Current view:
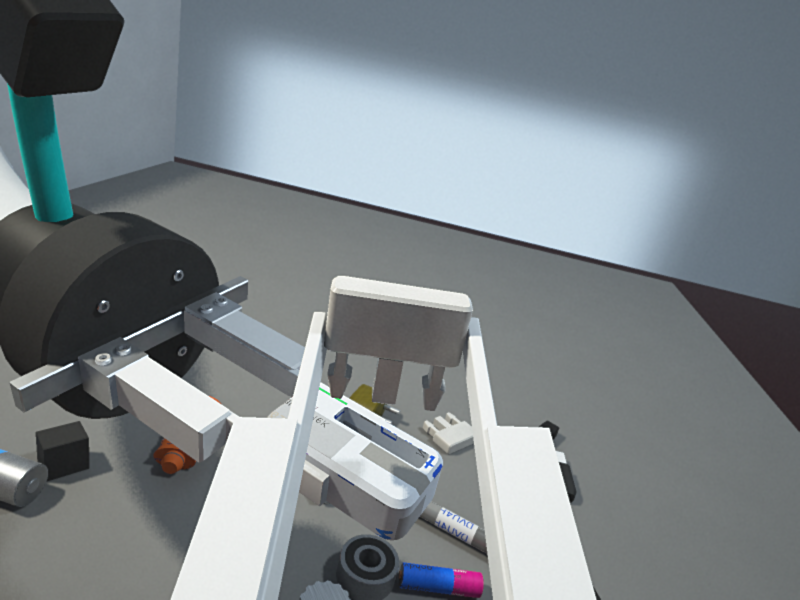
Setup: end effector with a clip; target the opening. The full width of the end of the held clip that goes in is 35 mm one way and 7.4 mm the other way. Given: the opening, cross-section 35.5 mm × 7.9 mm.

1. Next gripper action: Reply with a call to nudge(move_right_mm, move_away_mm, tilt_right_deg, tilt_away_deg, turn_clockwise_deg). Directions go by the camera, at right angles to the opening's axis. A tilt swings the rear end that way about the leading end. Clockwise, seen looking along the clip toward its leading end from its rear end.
nudge(1.5, 9.0, 0, -5, 31)
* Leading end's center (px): (383, 397)
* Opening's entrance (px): (380, 436)
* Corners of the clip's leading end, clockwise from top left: (332, 383), (434, 396), (435, 411), (330, 397)
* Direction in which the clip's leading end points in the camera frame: [-0.16, 0.88, 0.44]
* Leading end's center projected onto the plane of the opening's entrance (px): (372, 455)
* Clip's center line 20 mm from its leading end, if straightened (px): (393, 343)
